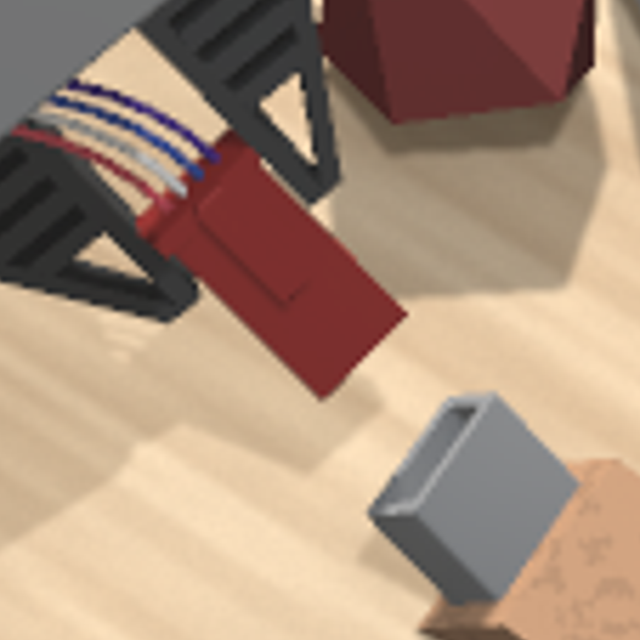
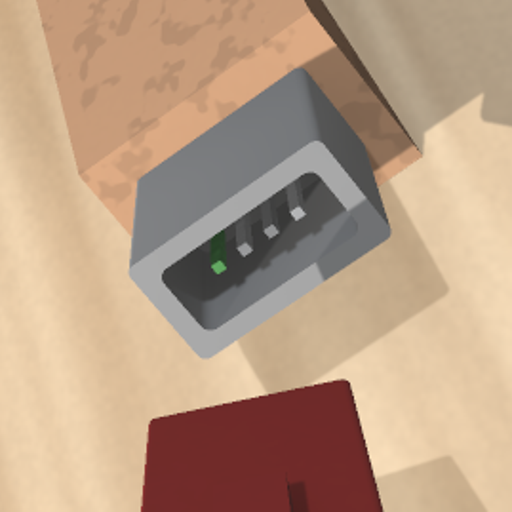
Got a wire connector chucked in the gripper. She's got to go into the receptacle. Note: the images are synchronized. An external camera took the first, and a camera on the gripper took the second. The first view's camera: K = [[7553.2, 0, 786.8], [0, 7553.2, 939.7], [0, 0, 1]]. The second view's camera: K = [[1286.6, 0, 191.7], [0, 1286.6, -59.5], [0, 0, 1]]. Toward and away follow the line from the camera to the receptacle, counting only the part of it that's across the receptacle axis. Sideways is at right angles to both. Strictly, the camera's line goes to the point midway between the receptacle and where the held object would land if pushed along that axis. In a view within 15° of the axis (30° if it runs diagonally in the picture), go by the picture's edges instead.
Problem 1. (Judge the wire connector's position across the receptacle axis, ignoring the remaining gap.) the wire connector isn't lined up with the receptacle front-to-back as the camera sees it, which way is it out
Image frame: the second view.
back, away from the camera
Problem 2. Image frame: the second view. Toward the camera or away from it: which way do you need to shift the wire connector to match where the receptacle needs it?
Toward
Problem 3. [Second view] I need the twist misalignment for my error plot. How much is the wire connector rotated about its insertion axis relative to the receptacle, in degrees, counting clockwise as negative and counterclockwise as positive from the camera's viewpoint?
-25°
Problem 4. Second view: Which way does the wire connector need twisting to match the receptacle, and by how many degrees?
Counterclockwise, 25°
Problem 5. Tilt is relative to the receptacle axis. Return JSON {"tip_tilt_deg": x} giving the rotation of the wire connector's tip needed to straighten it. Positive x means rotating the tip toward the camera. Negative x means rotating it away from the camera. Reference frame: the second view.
{"tip_tilt_deg": 10}
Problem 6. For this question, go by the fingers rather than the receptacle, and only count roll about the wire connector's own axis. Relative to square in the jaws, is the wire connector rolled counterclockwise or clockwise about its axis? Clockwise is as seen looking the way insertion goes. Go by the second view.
counterclockwise
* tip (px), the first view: (357, 350)
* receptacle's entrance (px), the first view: (431, 453)
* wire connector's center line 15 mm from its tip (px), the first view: (255, 247)
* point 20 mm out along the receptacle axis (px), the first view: (287, 301)
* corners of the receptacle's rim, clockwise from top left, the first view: (448, 406), (481, 403), (413, 501), (380, 504)
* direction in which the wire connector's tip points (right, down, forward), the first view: [0.56, 0.55, 0.62]
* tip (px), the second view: (256, 435)
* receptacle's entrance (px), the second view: (259, 252)
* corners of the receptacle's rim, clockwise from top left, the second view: (156, 275), (312, 167), (363, 230), (207, 334)
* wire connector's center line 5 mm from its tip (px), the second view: (260, 483)
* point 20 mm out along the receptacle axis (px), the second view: (281, 473)
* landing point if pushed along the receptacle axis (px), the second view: (248, 333)
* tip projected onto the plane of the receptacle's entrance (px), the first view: (427, 424)
